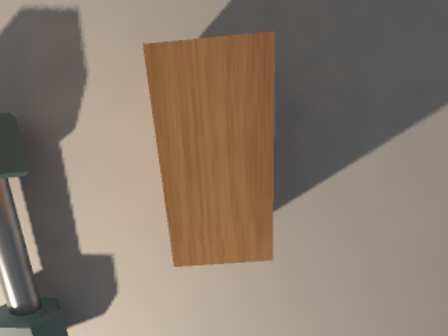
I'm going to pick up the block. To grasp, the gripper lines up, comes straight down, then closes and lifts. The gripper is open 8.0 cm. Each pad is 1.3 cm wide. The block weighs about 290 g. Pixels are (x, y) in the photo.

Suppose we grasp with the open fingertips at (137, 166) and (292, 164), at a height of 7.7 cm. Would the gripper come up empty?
No.
